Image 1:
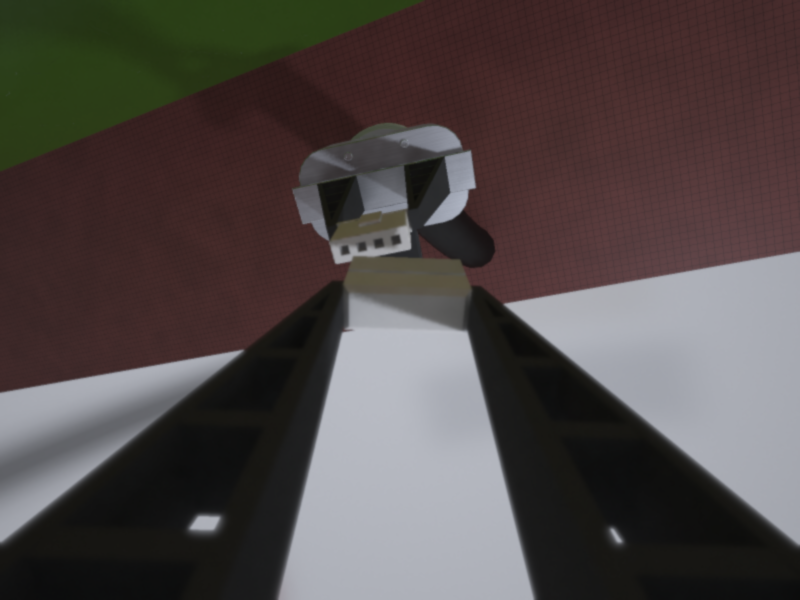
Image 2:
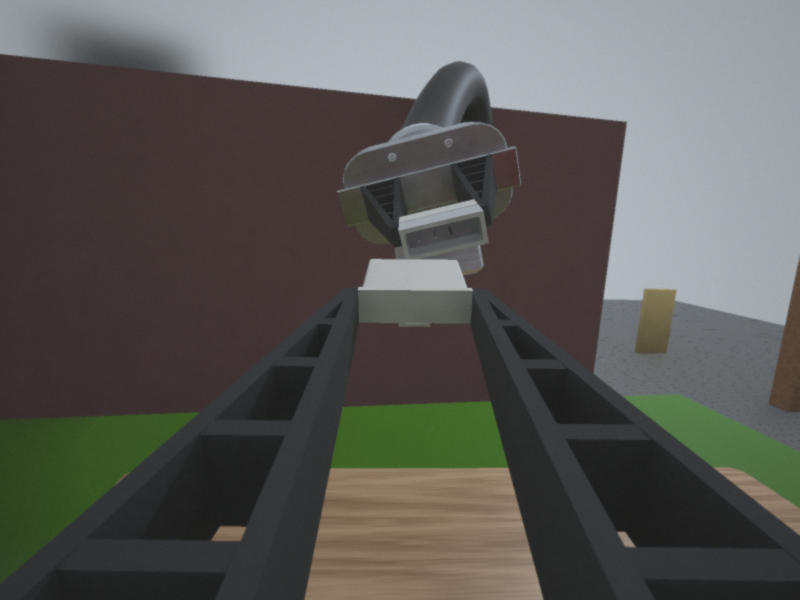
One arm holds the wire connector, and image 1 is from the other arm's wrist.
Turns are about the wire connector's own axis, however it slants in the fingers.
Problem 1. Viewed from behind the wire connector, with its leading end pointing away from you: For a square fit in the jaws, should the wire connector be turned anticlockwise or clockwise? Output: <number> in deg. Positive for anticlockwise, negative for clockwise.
0
